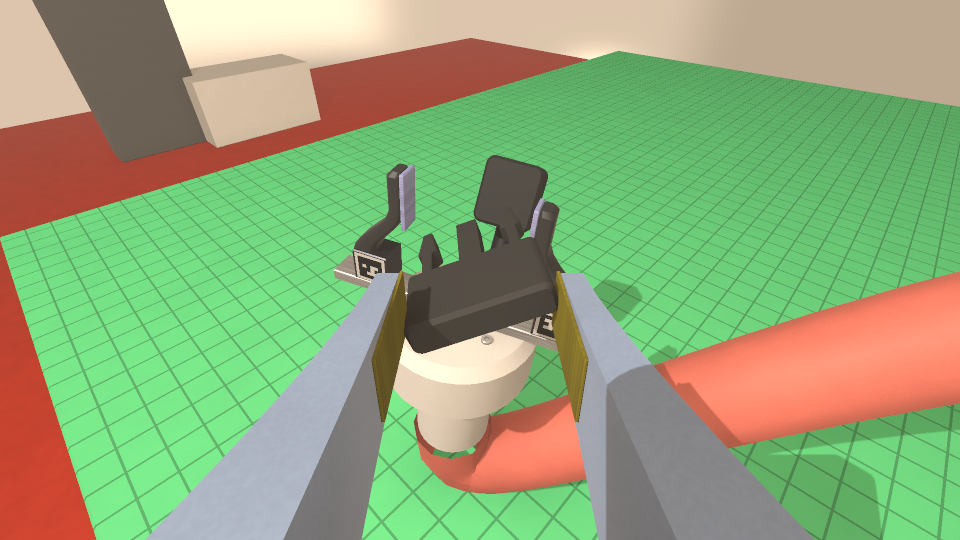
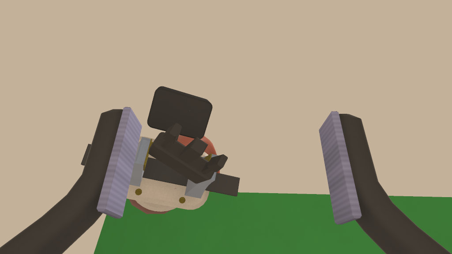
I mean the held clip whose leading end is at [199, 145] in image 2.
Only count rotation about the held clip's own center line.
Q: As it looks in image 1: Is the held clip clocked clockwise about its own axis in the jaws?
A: No
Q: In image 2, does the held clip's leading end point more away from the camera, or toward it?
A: Toward
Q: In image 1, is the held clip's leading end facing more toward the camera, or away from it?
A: Away
